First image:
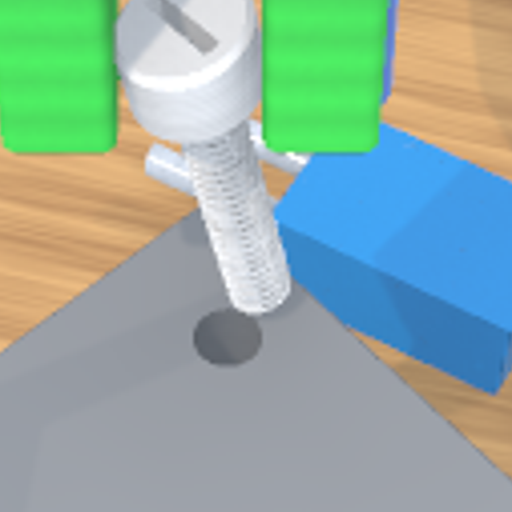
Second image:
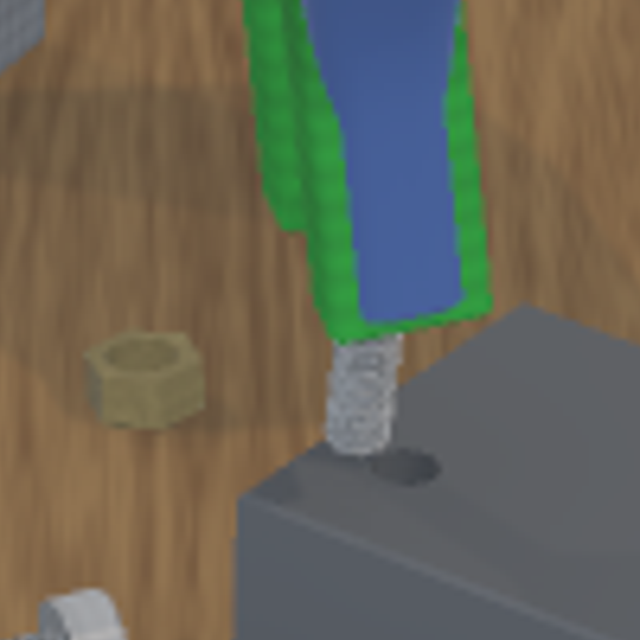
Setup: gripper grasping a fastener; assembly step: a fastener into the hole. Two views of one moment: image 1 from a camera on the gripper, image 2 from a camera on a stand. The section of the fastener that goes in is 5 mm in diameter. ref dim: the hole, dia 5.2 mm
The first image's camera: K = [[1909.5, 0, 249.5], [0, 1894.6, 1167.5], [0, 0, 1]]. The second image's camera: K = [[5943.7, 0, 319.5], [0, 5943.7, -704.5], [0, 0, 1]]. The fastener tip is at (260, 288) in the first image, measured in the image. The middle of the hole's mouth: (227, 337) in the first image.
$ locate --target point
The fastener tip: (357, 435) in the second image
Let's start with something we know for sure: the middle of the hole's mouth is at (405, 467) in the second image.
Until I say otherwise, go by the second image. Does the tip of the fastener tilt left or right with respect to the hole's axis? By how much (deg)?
3.3° left
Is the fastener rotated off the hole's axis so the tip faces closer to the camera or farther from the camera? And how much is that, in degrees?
11.6° farther
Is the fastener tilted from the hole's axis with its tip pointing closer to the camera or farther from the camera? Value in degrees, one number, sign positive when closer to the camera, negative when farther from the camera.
-11.6
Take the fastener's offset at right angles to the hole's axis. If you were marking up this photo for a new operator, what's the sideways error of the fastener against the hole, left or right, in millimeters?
Left, 3.7 mm
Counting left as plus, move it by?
-3.7 mm
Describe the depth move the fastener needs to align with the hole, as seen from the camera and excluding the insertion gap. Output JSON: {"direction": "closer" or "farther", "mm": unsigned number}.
{"direction": "closer", "mm": 1.6}
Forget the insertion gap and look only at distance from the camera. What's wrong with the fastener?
Too far from the camera.
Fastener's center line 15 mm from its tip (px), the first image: (215, 136)
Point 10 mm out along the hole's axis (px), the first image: (226, 241)
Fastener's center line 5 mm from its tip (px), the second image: (362, 384)
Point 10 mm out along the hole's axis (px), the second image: (410, 348)
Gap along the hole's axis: 0.0016 m
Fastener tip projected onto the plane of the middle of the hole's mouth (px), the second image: (356, 454)
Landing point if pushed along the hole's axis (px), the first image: (260, 302)
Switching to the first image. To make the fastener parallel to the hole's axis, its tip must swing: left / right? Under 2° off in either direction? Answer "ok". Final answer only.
Left
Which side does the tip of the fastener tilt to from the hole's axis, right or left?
Right
